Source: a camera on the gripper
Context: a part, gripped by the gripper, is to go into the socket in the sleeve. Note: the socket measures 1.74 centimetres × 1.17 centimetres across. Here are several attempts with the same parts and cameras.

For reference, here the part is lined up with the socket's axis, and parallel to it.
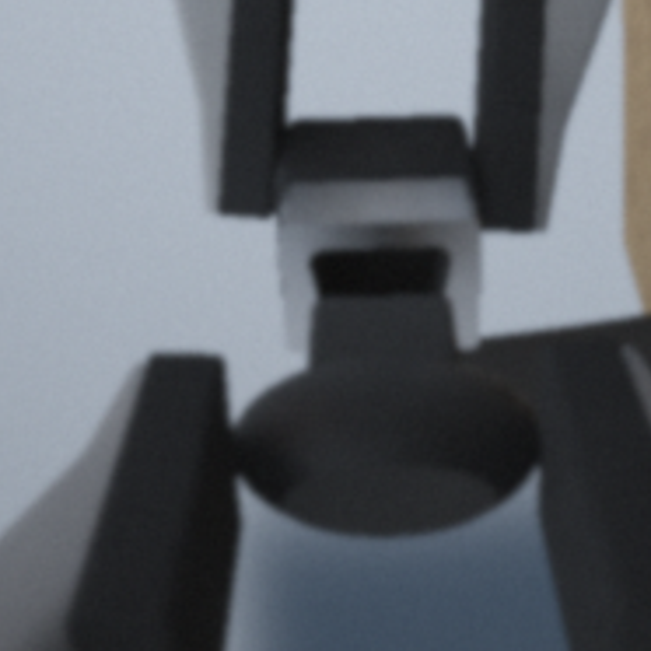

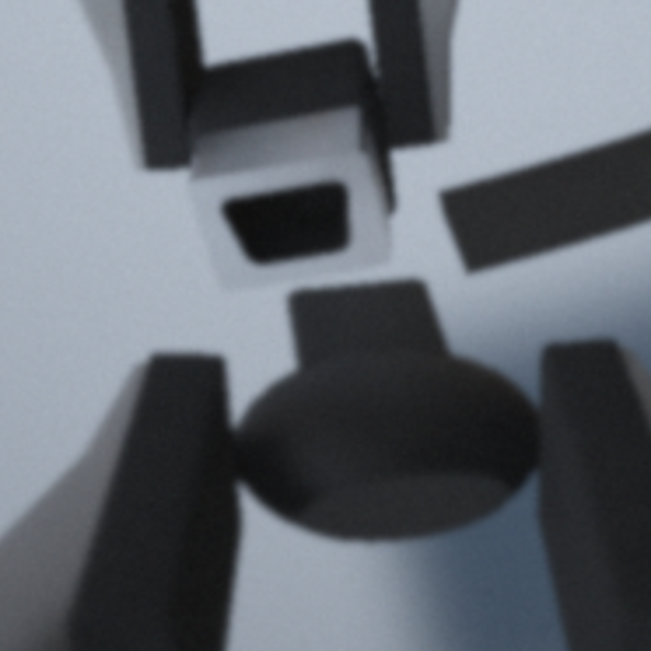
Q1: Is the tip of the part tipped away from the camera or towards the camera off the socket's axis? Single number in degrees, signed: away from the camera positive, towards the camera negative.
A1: 2

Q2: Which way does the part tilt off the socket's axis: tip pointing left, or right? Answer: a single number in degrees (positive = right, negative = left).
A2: -6

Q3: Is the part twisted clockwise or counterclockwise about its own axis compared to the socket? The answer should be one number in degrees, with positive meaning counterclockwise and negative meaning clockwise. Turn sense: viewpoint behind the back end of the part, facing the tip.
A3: -10

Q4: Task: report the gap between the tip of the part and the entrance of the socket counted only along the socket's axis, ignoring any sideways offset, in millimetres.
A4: 26.3

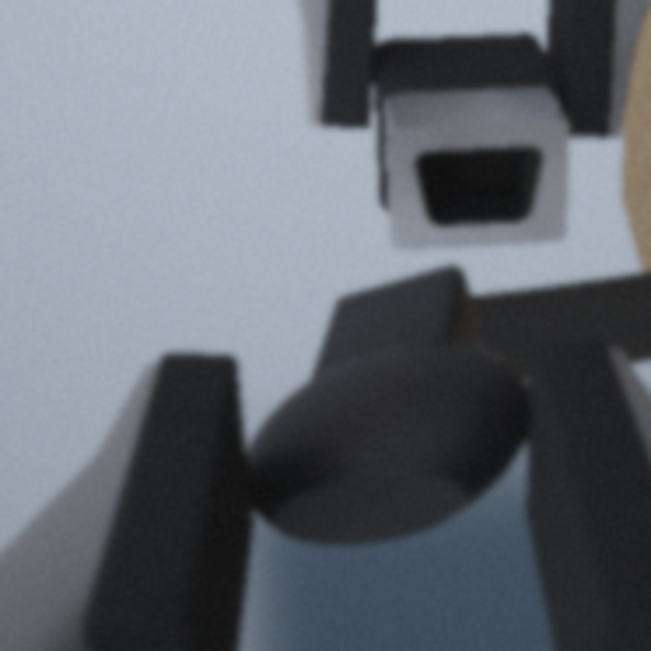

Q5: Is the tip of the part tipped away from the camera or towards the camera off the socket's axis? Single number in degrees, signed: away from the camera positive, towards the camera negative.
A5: -4

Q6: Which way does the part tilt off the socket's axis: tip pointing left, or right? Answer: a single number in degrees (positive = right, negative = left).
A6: 11

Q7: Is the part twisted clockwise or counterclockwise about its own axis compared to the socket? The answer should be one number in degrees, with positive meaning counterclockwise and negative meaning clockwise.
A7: 24

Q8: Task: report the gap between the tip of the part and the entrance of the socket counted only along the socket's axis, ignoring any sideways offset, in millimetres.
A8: 29.3

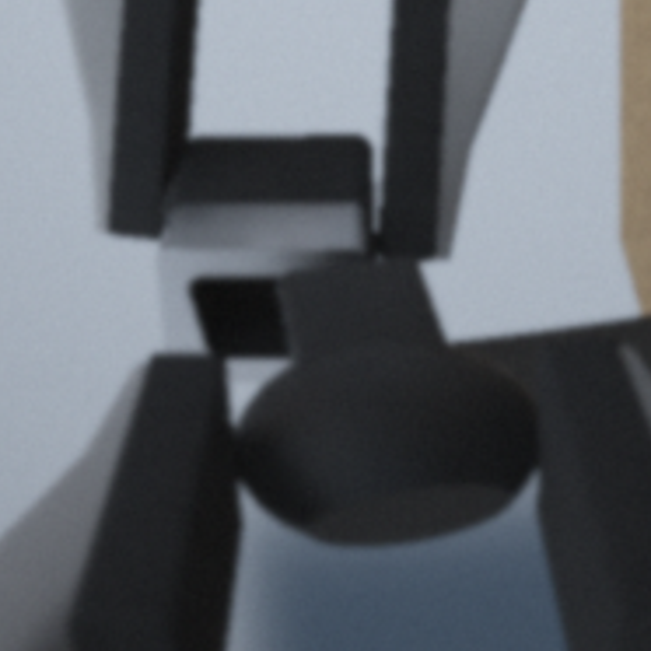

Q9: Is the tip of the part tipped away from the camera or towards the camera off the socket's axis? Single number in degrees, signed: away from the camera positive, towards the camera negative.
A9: -13

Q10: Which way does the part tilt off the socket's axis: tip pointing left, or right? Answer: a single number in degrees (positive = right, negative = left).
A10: -12

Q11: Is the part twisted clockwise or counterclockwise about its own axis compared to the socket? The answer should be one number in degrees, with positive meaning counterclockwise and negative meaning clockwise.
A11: 0

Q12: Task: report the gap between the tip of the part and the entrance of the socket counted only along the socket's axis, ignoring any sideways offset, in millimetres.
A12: 4.9

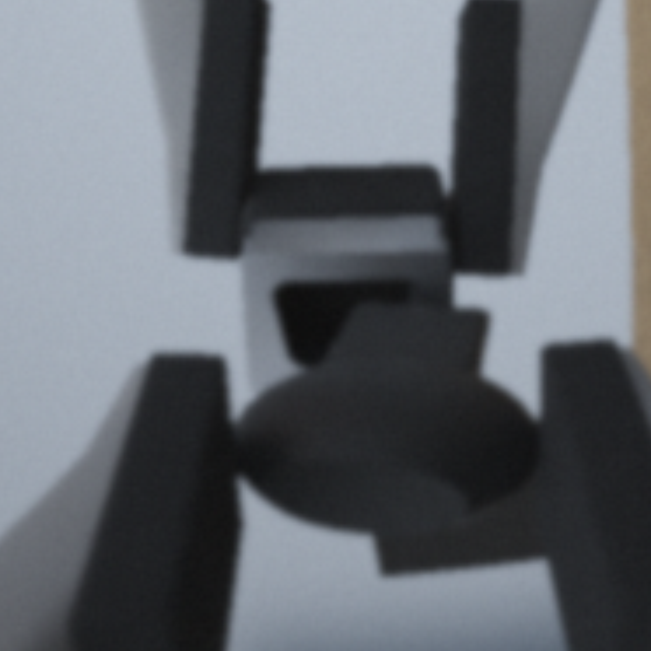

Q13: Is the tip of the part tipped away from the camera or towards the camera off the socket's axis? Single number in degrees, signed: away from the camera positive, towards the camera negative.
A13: -4

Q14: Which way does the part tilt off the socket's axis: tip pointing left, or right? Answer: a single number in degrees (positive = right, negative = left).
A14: 13

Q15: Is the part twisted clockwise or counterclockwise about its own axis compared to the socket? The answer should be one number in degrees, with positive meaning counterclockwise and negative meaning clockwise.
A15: 1

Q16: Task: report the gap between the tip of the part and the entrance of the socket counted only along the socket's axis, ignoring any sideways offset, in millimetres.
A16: 4.7

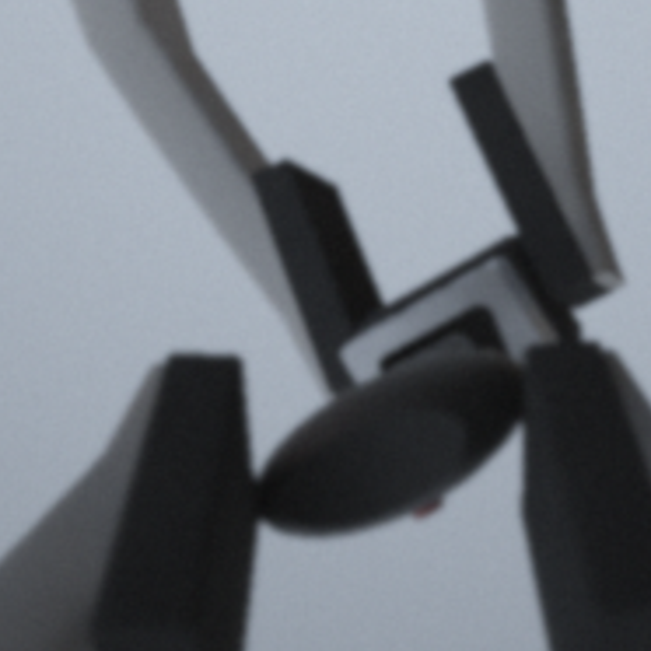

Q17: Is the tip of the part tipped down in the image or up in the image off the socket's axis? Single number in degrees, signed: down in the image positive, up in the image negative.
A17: 0

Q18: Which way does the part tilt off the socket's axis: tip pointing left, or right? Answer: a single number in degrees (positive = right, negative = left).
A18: 0

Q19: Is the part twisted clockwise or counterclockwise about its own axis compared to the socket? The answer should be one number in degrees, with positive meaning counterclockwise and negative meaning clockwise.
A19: 0

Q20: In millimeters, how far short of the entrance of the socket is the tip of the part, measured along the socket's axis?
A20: Hard to tell from nearly end-on: probably 16 to 33 mm. A side view would settle it.

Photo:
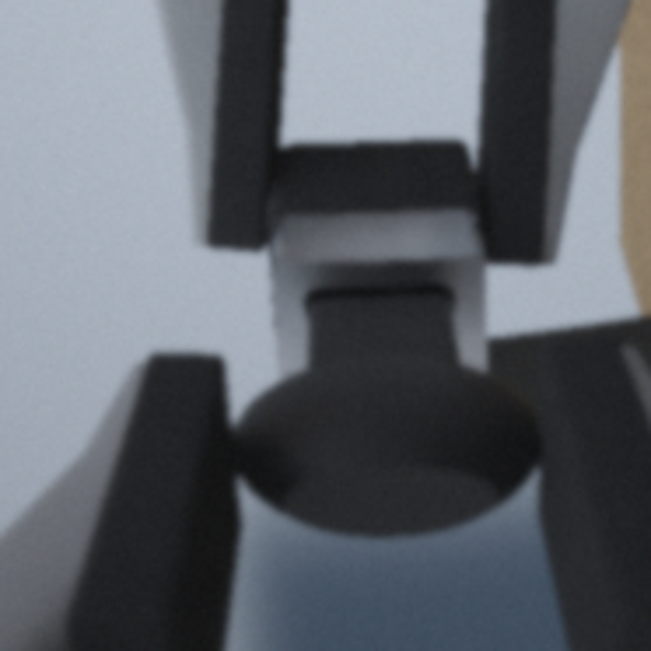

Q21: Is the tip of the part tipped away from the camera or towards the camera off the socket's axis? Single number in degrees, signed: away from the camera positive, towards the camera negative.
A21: 0

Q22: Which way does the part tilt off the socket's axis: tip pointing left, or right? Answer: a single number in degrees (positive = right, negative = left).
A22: 0

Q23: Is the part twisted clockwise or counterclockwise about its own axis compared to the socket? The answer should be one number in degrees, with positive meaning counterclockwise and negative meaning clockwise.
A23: 0

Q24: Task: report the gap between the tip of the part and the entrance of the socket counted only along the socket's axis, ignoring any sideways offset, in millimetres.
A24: 0.9

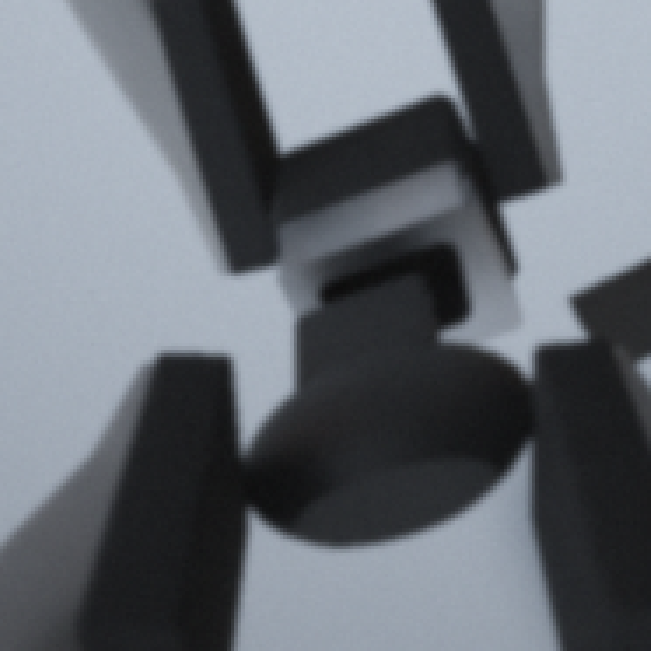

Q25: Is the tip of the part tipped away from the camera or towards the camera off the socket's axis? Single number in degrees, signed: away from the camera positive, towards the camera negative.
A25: -2

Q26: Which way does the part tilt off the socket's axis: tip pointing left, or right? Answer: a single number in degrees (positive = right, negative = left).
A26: -2

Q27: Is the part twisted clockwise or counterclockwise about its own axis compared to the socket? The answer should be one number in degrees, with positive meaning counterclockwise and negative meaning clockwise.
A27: -1

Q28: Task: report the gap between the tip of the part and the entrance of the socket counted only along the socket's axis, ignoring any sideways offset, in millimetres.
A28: 3.5
